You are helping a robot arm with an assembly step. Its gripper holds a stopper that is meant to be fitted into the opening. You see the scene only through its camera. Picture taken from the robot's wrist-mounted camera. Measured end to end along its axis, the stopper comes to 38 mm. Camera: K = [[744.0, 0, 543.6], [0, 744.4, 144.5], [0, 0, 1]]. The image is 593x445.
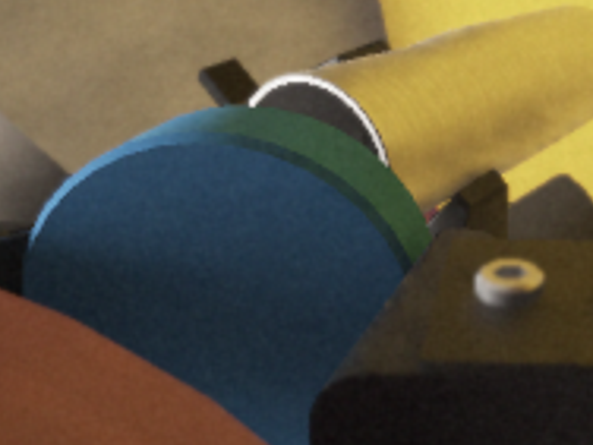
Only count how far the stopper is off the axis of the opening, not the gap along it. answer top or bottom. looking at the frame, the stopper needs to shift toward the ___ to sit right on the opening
top
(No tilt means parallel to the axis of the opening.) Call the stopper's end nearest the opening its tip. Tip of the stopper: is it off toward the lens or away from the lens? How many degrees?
Away from the lens, 22.0°
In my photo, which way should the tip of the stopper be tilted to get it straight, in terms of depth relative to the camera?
Toward the camera
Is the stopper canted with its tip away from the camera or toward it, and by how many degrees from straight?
Tip away from the camera, 22.0°
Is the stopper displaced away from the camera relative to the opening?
No
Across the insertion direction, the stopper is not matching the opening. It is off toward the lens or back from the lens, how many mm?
Toward the lens, 14 mm.
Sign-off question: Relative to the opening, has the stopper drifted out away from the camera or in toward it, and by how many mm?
In toward the camera, 14 mm
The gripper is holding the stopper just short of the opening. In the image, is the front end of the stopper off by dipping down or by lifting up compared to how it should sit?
up
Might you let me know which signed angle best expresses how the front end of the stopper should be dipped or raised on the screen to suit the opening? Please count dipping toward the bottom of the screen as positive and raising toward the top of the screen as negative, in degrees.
+11.2°
